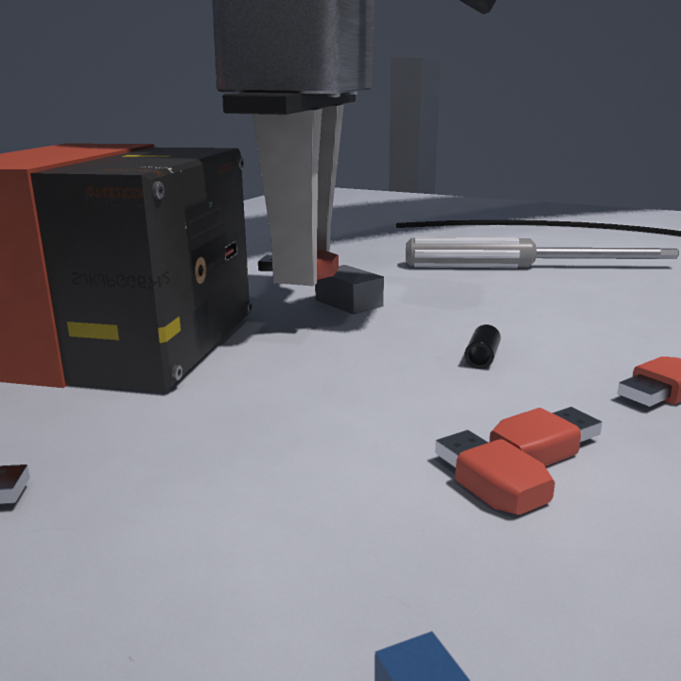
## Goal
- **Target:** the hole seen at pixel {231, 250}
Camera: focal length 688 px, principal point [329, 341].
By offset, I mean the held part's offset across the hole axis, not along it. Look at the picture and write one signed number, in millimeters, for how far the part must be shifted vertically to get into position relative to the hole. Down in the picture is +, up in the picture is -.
-4.6 mm
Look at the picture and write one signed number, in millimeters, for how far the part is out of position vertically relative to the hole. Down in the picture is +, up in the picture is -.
+4.6 mm
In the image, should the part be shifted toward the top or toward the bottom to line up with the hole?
Toward the top
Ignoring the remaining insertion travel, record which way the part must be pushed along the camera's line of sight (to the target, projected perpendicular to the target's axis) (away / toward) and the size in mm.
Toward, 16.4 mm
